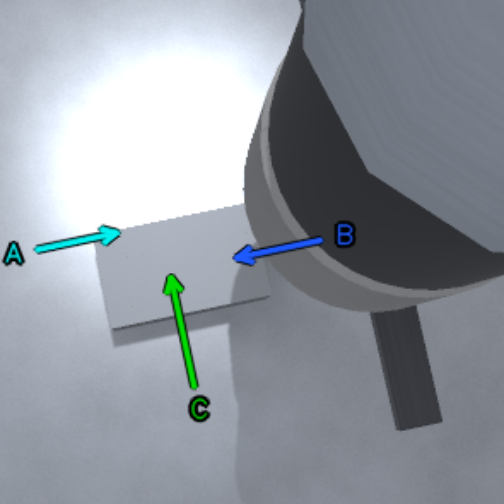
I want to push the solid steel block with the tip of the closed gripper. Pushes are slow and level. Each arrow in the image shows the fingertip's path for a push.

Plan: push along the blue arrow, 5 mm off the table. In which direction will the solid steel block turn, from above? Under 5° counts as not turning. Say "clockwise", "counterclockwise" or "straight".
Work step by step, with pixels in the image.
The push goes from [320, 240] to [237, 257].
In the image, it goes mostly left.
The center of mass is at [181, 268].
The push's line passes through the center of mass.
Pushing left, through the center of mass, slides it with almost no turn.
Answer: straight
